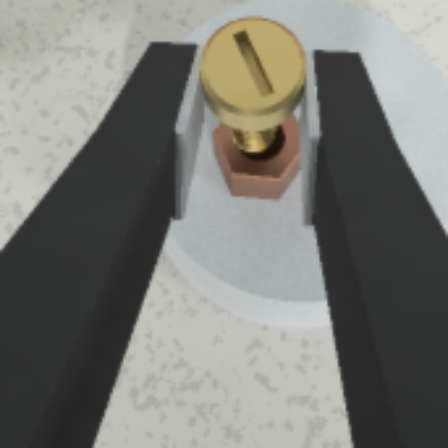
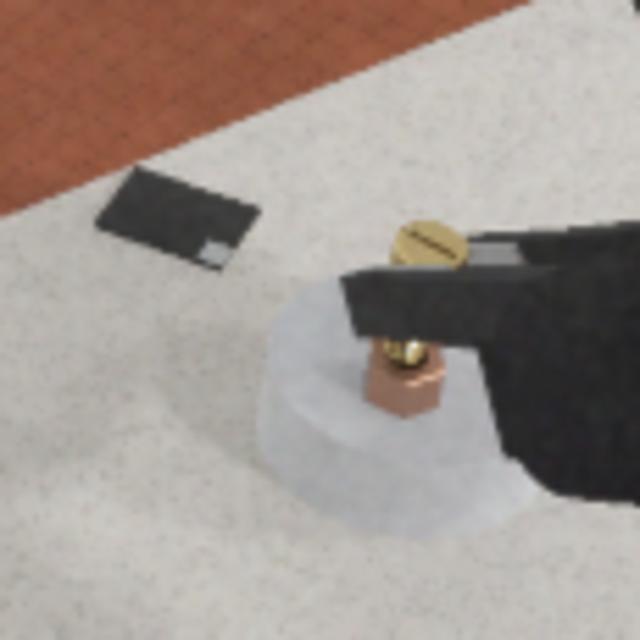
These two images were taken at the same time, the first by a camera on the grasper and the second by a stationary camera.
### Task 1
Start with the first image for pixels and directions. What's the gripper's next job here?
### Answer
Tilt the gripped screw's top 6° away from the camera, pivoting on its bottom. Shift the gripped screw 1.3 mm right. Then slide it straight in.
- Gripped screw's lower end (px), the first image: (253, 130)
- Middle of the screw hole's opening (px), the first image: (260, 137)
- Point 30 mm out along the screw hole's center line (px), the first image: (265, 54)
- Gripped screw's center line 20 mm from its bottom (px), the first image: (253, 90)
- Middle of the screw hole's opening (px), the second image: (407, 355)
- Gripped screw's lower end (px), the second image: (403, 349)
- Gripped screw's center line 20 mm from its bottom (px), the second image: (422, 282)
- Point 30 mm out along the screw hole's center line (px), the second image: (428, 245)
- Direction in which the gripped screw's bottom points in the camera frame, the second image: [-0.09, 0.72, 0.68]
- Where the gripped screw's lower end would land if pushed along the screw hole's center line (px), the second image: (402, 356)
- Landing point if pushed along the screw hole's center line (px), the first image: (253, 135)
